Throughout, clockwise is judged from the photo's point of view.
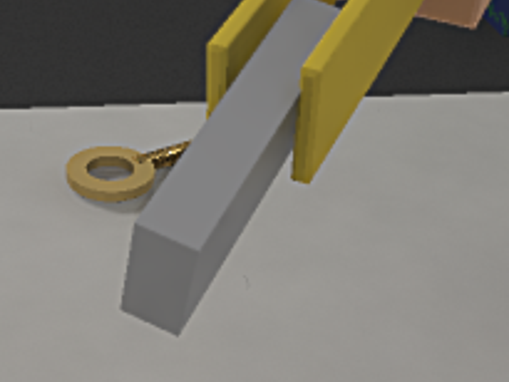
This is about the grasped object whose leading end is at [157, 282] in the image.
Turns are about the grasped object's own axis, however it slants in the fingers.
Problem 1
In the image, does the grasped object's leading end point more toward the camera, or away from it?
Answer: Toward
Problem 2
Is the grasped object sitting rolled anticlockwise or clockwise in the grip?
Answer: Clockwise
